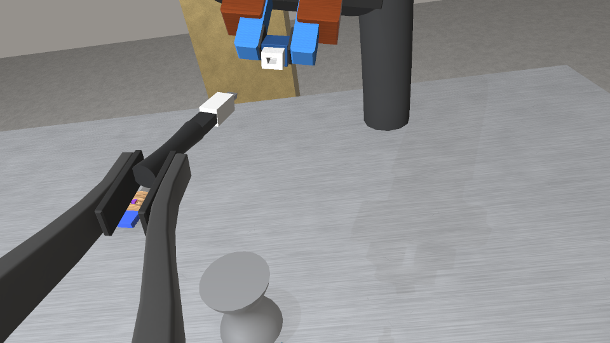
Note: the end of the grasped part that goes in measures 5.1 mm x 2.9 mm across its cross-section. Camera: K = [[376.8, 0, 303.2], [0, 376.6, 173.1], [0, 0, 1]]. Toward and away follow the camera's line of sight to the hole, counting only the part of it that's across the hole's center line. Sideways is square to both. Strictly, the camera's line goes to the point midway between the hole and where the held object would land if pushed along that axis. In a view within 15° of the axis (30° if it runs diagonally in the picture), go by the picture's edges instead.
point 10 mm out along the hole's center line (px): (268,68)
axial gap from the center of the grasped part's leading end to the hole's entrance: 28 mm
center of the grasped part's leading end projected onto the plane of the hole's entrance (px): (245,73)

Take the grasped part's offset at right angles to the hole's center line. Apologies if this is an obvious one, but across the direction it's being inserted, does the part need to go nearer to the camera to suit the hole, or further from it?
nearer

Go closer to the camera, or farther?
Closer.
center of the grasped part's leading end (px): (233,94)
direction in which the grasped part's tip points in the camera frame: [0.26, -0.54, 0.80]

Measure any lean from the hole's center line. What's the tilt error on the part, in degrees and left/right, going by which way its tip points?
9° right
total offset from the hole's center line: 16 mm
